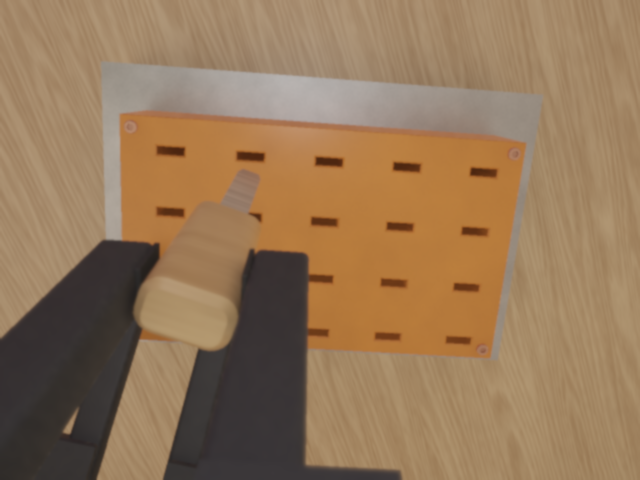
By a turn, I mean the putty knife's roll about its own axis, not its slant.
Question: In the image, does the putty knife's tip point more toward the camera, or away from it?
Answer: Away

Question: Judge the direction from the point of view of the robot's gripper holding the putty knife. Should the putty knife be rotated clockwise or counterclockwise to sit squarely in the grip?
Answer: Counterclockwise

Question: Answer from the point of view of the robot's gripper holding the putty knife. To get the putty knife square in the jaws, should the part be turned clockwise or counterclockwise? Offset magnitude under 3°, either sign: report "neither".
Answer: Counterclockwise

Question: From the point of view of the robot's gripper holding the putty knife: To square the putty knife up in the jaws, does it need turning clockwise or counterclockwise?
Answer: Counterclockwise

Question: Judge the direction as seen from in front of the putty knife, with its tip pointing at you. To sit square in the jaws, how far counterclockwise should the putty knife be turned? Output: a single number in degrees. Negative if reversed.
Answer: -17
